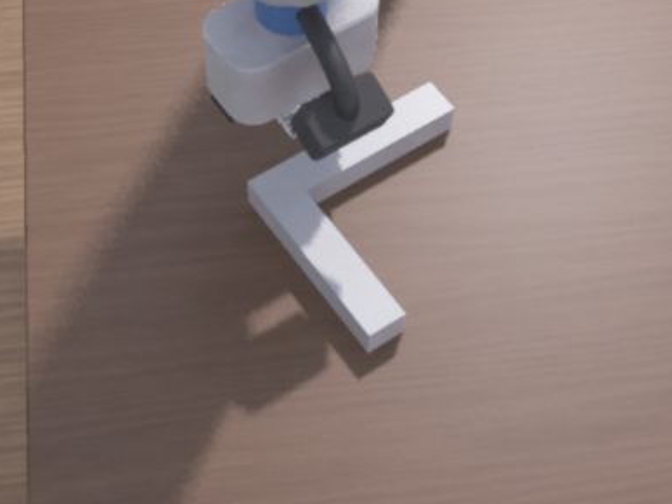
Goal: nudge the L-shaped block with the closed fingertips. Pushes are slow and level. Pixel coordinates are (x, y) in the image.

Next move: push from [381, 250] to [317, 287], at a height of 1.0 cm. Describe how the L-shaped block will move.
It slides, and turns clockwise by about 20° (seen from above).
